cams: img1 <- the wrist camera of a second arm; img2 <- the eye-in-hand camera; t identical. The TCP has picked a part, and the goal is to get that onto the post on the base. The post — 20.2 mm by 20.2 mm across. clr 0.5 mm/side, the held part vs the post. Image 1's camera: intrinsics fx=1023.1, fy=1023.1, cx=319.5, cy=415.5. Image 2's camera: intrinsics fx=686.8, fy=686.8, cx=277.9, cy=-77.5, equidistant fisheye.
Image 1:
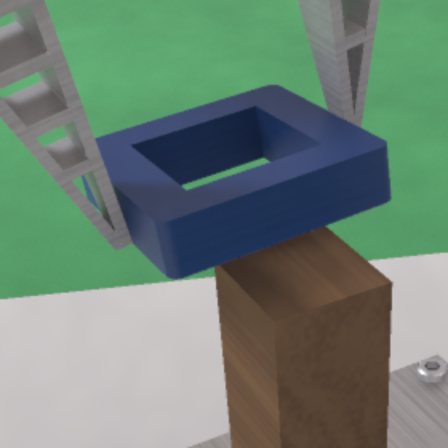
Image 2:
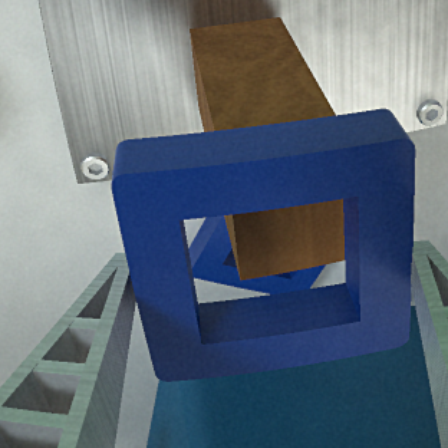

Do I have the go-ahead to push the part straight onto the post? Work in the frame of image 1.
No. Swing the part's back end 6 degrees to the right and 3 degrees toward the viewer, pivoting on its leading end. Move the part 9.7 mm to the right and 4.2 mm toward the viewer. Then slide it straight on.
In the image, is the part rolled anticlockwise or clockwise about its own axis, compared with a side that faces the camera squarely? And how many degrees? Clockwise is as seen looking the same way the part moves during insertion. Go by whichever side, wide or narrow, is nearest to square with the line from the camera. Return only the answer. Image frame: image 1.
Anticlockwise, 21 degrees
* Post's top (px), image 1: x=301, y=270
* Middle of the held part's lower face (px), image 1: x=233, y=199
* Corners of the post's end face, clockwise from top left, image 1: x=213, y=258, x=325, y=225, x=392, y=282, x=273, y=321
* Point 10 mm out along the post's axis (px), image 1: x=299, y=211
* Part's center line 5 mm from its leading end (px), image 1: x=227, y=168
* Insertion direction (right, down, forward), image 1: [0.02, 0.77, 0.64]
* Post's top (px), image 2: x=299, y=224
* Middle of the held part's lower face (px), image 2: x=266, y=237
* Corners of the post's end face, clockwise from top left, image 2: x=229, y=185, x=362, y=161, x=361, y=256, x=240, y=280
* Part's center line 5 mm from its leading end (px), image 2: x=272, y=259
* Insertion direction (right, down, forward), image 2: [-0.22, -0.26, 0.94]
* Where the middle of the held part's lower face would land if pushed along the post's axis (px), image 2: x=252, y=192
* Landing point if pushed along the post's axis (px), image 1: x=238, y=259
